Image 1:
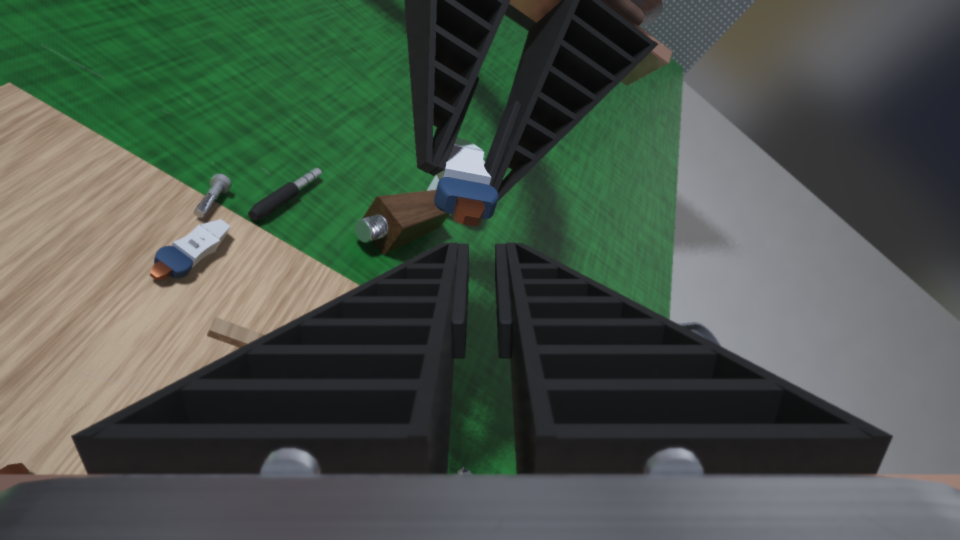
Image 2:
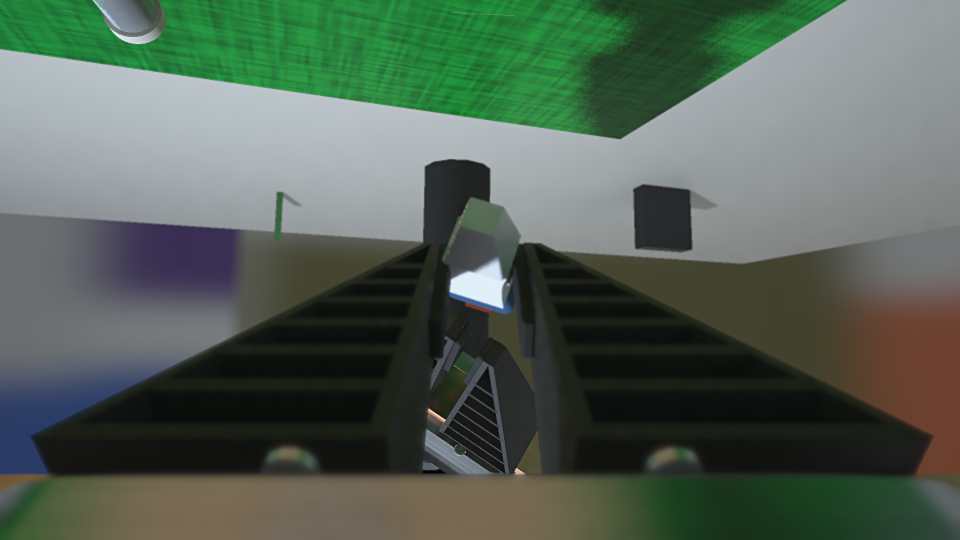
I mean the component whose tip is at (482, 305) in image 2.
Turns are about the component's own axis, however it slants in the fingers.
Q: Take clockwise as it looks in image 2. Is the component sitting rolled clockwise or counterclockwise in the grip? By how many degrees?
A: clockwise, 18°
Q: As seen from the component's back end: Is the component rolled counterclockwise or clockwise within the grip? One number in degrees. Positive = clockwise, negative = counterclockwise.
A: 18
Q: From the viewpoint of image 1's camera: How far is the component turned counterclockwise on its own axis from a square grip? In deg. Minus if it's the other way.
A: 18
